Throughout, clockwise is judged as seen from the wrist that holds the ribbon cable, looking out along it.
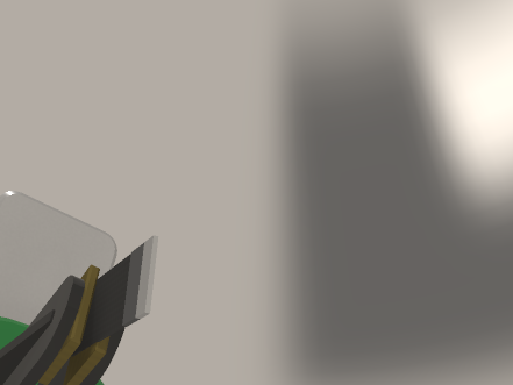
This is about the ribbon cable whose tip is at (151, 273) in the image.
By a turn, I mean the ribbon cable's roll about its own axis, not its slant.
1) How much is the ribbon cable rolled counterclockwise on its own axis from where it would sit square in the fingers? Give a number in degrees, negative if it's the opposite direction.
-12
